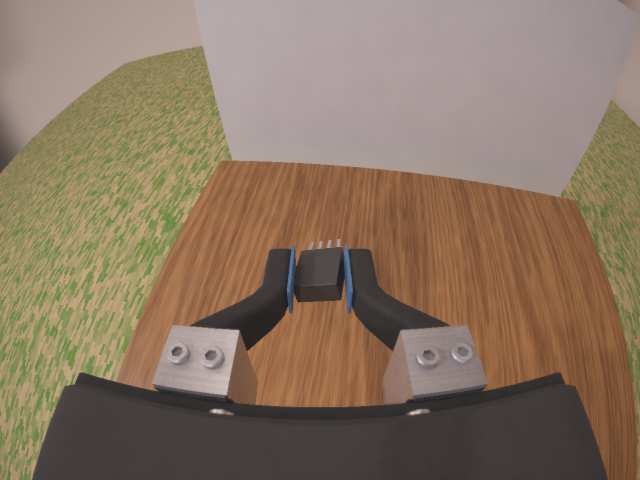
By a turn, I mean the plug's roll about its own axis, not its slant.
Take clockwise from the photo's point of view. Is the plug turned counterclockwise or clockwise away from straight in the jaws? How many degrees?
14° counterclockwise
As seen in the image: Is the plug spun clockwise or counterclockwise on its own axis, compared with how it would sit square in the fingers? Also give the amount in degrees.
14° counterclockwise
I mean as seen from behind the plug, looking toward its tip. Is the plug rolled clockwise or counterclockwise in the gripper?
counterclockwise
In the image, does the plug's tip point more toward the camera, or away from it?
away
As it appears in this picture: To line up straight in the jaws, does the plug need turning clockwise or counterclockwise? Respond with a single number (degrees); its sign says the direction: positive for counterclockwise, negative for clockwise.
-14
